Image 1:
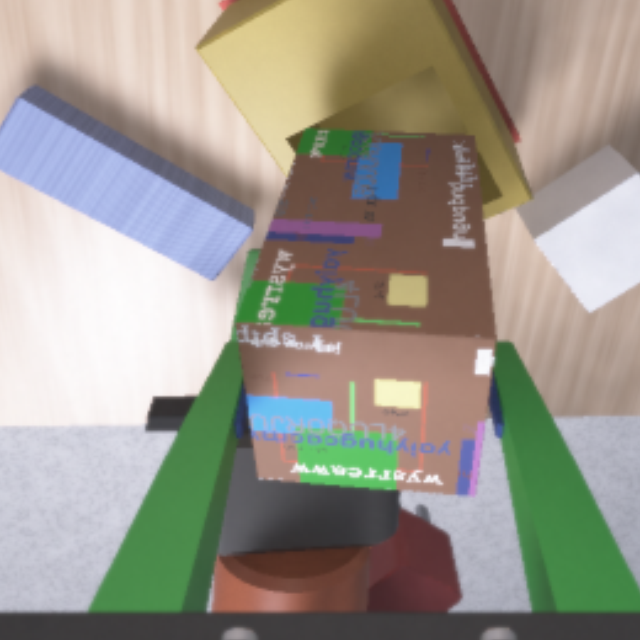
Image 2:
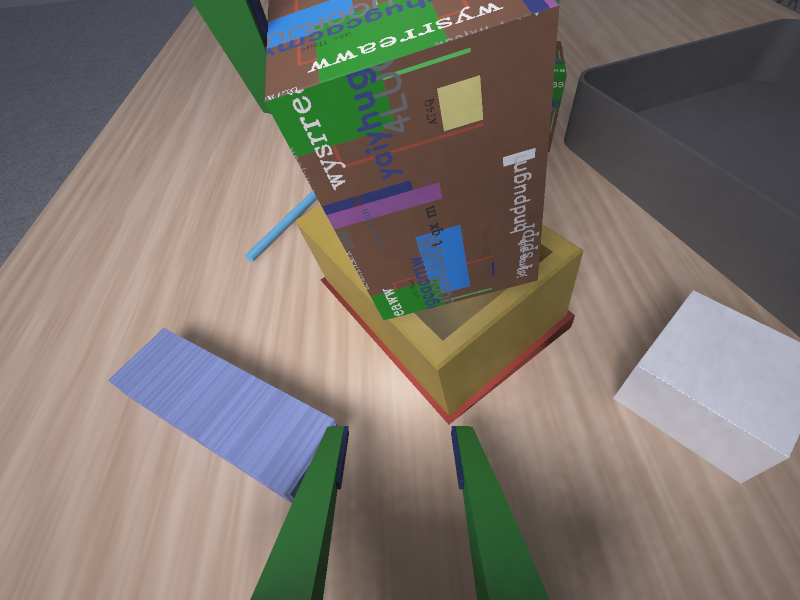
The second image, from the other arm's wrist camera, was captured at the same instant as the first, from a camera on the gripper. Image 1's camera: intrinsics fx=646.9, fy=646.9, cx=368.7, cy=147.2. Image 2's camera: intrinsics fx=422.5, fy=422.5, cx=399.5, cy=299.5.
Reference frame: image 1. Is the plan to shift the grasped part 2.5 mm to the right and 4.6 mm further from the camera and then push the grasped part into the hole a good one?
Not yet. That move goes the wrong way. Swing the grasped part's back end 3° to the right, pivoting on its leading end. Turn it 29° anticlockwise, as seen from its back end. Move the grasped part 2.5 mm to the right and 4.6 mm nearer to the camera. Then slide it straight in.
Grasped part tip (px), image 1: (388, 201)
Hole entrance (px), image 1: (396, 168)
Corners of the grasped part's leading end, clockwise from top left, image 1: (305, 127), (474, 134), (462, 266), (312, 258)
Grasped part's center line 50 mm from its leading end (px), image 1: (375, 320)
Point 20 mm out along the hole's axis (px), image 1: (396, 202)
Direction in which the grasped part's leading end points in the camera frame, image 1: [0.09, -0.50, 0.86]
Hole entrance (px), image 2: (449, 254)
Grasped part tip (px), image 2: (442, 242)
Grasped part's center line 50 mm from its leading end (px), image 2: (413, 114)
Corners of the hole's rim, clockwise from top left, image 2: (355, 255), (454, 186), (553, 251), (442, 340)
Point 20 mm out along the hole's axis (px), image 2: (444, 215)
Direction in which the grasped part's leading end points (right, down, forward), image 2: [0.23, 0.52, 0.83]
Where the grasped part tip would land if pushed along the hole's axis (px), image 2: (445, 264)
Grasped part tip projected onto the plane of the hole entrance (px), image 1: (388, 180)

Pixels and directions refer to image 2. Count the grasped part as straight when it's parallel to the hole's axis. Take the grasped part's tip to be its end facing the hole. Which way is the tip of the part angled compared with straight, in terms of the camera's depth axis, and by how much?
Away from the camera, 2°

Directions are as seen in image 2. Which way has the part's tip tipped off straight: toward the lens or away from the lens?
Away from the lens, by 2°.
